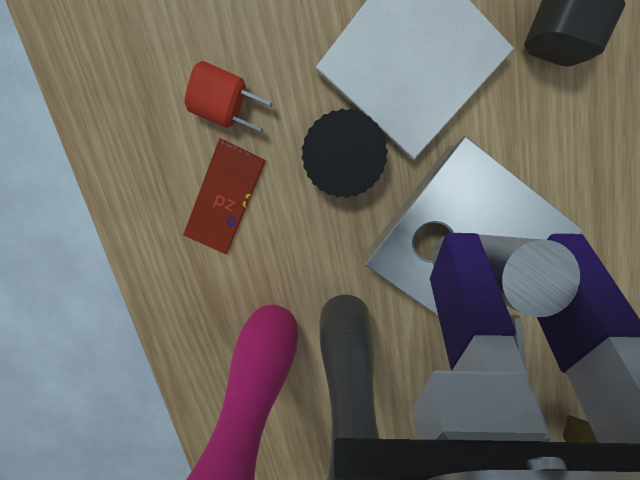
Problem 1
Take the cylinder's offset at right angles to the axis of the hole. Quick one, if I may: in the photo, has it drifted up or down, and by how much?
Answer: Up, 5.2 mm
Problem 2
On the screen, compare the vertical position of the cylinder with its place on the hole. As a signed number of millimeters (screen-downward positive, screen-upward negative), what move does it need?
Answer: +5.2 mm
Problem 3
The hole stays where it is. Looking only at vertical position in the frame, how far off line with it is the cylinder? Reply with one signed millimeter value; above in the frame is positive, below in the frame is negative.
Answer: +5.2 mm
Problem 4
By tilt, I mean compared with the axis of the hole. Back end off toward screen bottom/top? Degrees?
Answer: Toward screen top, 11°
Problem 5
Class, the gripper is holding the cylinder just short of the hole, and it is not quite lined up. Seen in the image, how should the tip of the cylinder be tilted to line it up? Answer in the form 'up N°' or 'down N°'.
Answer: up 11°
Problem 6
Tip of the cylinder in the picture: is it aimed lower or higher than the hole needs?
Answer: lower
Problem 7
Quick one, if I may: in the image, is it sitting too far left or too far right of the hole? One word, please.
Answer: left
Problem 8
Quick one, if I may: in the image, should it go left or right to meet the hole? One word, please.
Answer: right
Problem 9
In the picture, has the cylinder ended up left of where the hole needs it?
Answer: Yes
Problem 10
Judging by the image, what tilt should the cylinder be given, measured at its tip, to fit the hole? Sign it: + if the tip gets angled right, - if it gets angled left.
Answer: 2°
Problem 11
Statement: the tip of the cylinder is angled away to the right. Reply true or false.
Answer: false
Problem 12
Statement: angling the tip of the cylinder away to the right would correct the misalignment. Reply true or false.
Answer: true
